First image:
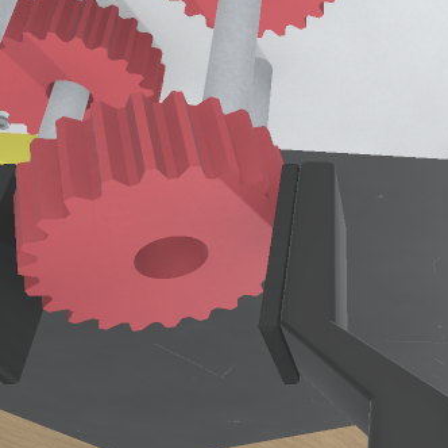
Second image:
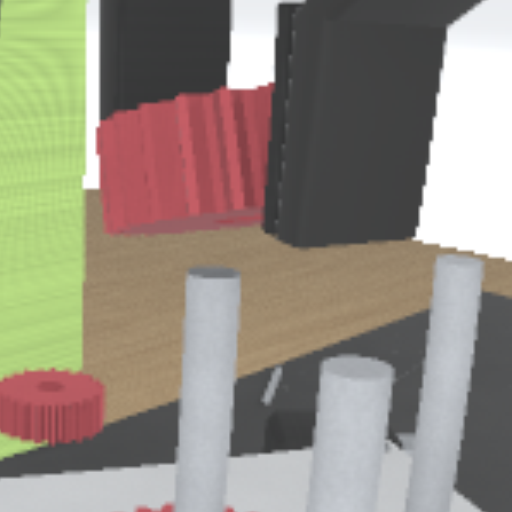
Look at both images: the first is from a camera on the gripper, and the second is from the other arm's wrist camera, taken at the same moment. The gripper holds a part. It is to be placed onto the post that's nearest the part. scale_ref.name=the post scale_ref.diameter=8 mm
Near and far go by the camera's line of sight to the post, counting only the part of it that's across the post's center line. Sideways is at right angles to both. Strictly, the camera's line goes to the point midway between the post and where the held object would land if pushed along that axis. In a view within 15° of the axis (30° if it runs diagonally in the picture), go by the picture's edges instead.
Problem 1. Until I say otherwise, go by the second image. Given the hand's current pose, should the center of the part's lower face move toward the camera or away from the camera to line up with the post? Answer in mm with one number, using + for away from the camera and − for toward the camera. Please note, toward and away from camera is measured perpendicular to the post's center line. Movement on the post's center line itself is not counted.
7.8

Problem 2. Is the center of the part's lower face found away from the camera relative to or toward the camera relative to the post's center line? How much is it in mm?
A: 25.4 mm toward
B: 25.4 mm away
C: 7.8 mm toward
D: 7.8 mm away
C

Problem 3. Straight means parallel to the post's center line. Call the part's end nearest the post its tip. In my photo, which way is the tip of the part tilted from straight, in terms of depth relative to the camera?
Toward the camera

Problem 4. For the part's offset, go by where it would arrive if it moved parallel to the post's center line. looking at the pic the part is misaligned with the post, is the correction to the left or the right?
to the left

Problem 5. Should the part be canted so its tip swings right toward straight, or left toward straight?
Left
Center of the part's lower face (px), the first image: [157, 185]
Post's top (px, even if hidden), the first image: [221, 137]
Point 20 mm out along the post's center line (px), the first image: [208, 237]
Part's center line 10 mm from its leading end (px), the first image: [167, 234]
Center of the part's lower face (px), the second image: [251, 218]
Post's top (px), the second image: [214, 272]
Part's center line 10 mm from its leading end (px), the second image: [242, 145]
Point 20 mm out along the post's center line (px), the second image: [219, 134]
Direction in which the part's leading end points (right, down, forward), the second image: [0.10, 0.99, -0.04]
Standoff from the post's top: 9.7 mm
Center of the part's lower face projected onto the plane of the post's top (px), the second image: [247, 287]
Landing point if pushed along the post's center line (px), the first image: [166, 139]
